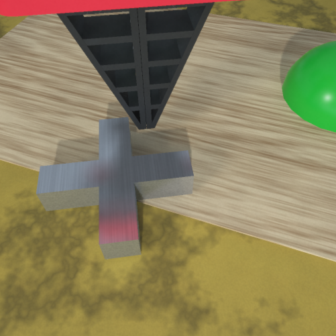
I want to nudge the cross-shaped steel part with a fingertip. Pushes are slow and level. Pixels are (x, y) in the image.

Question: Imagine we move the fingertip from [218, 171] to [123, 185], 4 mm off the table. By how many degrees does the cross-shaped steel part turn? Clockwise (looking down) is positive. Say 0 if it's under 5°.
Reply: 0

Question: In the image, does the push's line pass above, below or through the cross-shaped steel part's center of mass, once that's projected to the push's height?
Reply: Through it

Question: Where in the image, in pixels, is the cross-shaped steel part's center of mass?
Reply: [117, 180]

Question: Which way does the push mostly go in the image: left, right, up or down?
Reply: left
